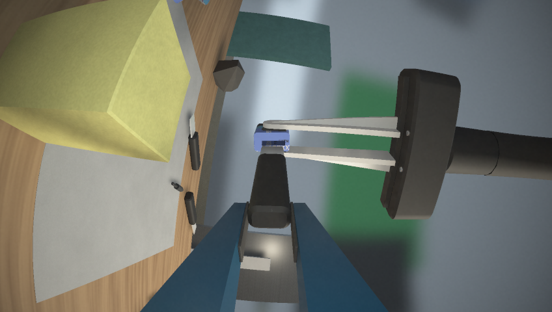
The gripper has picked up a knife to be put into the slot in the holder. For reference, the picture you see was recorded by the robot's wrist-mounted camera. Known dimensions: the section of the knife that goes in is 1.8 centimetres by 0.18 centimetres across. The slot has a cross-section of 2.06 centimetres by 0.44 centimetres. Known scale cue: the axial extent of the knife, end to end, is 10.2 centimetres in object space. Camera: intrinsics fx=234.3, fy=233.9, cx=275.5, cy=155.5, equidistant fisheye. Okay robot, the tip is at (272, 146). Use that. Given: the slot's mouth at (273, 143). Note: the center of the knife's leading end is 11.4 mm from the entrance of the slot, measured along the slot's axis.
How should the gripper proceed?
It's lined up and straight, so slide it straight in.
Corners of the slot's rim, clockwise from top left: (261, 140), (285, 140), (285, 145), (261, 145)
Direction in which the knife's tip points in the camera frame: [0.00, -0.36, 0.93]
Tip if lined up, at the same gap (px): (273, 147)
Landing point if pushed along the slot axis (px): (272, 142)
